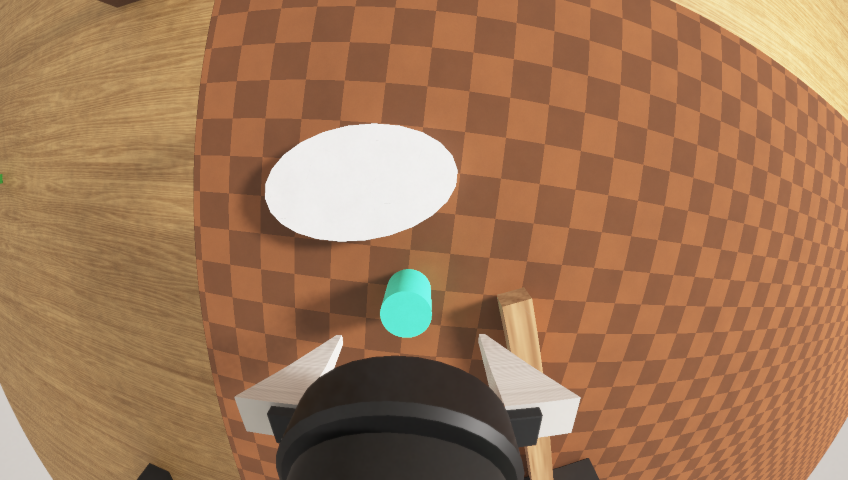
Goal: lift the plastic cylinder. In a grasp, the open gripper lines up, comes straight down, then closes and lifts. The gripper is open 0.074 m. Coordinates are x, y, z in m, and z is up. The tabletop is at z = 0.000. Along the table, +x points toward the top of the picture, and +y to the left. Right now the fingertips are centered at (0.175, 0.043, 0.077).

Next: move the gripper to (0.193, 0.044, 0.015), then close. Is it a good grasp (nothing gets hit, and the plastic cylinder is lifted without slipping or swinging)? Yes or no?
No

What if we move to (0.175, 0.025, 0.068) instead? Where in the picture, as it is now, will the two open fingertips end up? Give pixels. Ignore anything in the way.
(378, 332) and (508, 328)
